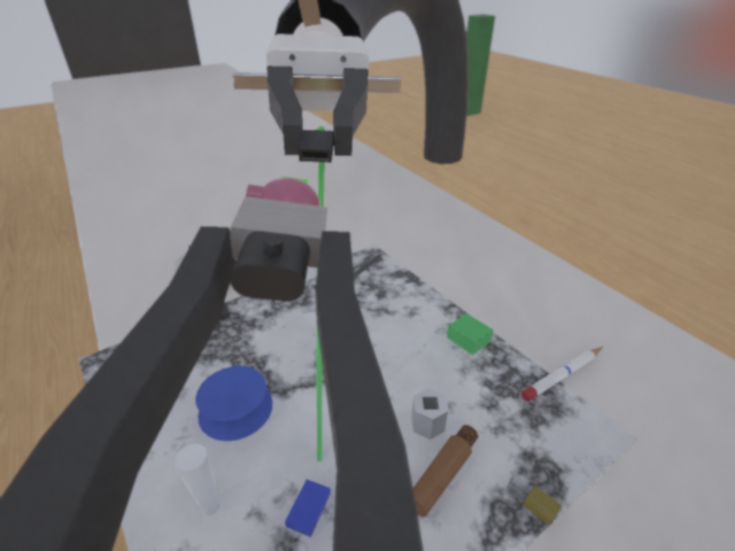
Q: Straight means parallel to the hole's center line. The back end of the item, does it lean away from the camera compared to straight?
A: No

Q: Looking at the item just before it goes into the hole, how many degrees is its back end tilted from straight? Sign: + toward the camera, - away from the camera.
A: +6°

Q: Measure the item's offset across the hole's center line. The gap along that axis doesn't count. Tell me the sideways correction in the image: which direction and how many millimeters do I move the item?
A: Right, 6.3 mm

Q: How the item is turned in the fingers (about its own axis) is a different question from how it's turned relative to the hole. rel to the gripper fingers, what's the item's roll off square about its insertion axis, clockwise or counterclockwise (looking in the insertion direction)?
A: clockwise

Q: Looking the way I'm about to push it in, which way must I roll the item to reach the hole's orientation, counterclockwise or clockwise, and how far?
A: Counterclockwise, 7°.

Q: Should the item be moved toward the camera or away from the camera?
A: toward the camera

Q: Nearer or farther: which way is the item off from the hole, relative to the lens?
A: Farther
